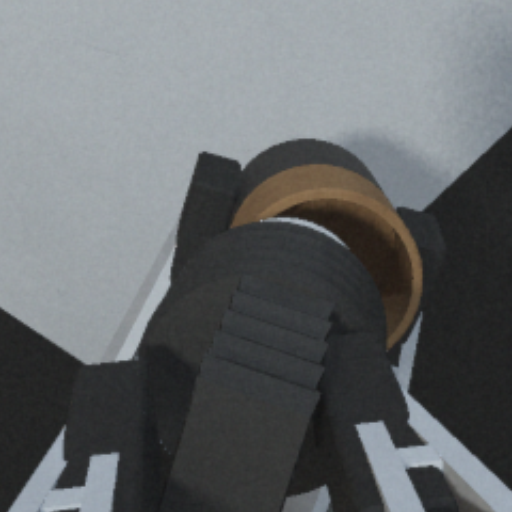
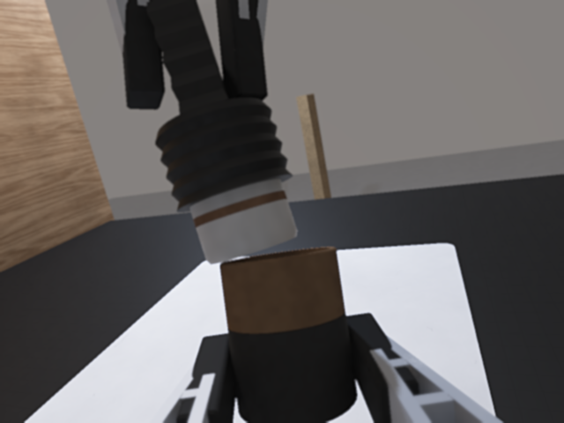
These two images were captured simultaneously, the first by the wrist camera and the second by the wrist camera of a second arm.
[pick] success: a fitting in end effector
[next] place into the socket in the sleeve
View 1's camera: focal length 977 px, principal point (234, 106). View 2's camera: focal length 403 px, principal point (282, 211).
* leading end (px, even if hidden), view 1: (287, 291)
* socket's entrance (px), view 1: (326, 283)
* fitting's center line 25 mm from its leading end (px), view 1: (266, 358)
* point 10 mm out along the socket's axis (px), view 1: (333, 308)
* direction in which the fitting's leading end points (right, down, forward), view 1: [0.16, -0.15, 0.98]
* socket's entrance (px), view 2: (277, 254)
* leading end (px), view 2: (253, 250)
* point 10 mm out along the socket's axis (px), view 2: (272, 216)
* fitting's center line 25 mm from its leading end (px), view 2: (223, 154)
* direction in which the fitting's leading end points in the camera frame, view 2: [0.31, 0.95, -0.02]
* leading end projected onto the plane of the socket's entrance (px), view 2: (254, 258)
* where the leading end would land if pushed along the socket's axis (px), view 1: (286, 286)

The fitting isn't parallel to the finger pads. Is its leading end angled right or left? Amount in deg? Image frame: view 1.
12° right

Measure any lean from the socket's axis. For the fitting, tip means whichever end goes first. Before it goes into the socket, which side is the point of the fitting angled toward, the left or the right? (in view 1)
It's angled toward the right.

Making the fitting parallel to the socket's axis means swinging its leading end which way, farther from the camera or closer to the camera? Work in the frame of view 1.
closer

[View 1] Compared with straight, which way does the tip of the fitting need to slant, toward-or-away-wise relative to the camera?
Toward the camera

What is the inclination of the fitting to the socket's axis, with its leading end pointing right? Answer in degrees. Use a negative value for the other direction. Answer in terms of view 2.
+10

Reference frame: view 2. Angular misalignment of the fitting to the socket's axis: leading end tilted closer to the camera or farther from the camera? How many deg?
1° farther
